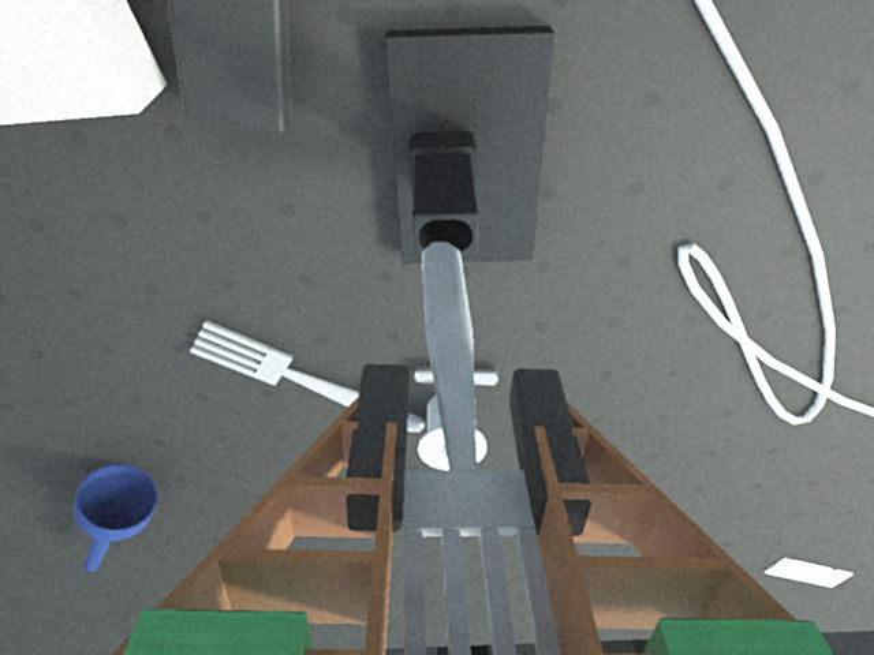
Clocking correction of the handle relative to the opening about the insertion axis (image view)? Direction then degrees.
CCW 4 deg
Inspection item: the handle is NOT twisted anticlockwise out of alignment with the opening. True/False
True
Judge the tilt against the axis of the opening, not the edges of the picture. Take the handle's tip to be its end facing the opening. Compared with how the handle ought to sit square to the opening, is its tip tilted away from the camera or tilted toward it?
Away from the camera
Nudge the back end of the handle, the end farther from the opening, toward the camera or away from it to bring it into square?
Away from it
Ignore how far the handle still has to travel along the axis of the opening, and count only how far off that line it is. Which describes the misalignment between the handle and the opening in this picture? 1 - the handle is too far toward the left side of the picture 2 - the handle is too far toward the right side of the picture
1
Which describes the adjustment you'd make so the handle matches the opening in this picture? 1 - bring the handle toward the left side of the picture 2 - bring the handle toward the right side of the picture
2
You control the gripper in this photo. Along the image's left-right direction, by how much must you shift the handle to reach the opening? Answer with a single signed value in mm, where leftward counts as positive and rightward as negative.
-1 mm
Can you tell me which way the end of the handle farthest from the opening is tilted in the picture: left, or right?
Right
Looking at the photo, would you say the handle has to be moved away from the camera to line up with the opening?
Yes
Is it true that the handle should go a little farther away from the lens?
Yes
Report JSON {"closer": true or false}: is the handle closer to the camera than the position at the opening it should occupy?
{"closer": true}
